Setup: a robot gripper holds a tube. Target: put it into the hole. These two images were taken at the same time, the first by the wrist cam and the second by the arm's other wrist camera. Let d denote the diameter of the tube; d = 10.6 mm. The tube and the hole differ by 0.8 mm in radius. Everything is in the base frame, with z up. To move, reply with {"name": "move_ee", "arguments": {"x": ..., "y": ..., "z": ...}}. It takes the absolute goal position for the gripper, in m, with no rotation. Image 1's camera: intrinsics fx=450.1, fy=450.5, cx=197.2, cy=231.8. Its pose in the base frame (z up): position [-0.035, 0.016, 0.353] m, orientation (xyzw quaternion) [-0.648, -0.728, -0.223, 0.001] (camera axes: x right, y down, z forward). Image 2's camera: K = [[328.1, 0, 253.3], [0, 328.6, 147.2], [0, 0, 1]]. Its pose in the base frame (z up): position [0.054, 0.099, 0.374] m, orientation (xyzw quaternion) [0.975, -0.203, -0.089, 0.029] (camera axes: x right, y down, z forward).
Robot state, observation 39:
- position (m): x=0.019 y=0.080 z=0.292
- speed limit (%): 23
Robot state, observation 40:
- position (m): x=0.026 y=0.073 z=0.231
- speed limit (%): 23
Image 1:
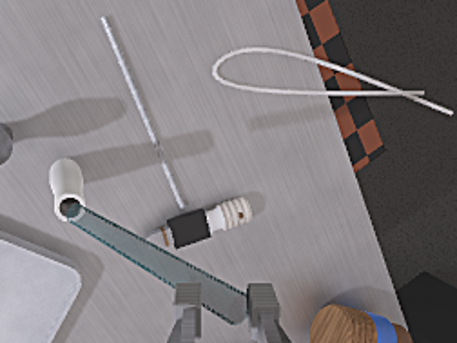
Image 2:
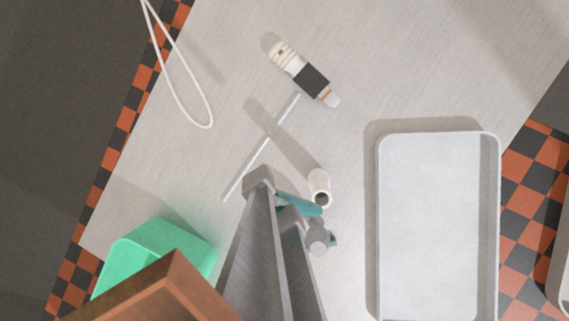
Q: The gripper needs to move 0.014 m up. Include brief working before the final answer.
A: Now at x=0.026 y=0.073 z=0.231
Move by x=0.000 y=0.000 z=0.014
x: 0.026 + 0.000 = 0.026
y: 0.073 + 0.000 = 0.073
z: 0.231 + 0.014 = 0.245
Final answer: {"name": "move_ee", "arguments": {"x": 0.026, "y": 0.073, "z": 0.245}}

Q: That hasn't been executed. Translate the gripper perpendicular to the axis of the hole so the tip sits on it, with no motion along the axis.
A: {"name": "move_ee", "arguments": {"x": 0.032, "y": 0.072, "z": 0.231}}
